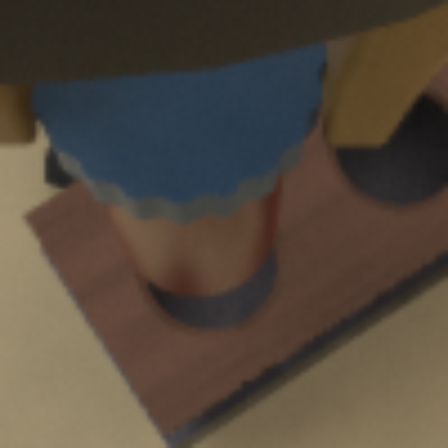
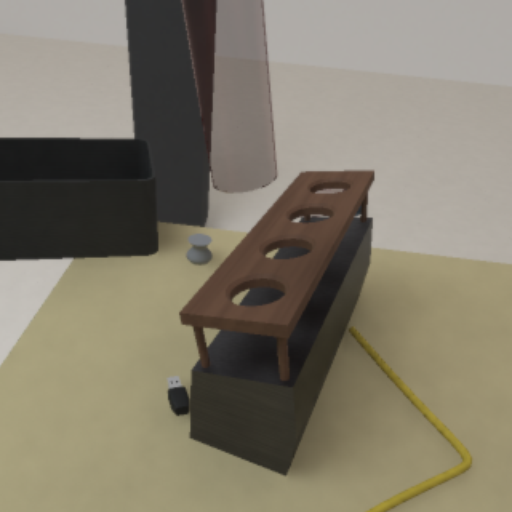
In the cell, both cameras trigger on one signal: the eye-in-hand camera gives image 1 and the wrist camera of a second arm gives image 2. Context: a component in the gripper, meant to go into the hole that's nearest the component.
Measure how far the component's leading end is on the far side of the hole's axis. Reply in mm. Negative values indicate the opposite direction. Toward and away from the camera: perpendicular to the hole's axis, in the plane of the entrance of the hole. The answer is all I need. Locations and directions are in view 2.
-3.5
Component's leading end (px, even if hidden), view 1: (197, 219)
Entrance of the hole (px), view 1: (210, 261)
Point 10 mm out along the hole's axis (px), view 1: (210, 252)
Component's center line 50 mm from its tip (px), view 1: (186, 136)
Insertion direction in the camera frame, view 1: [-0.01, 0.21, 0.98]
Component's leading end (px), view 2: (245, 182)
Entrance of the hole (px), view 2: (257, 289)
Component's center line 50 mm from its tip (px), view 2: (227, 38)
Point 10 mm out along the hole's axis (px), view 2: (255, 271)
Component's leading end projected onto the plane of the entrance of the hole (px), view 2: (257, 292)
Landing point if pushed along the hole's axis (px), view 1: (202, 275)
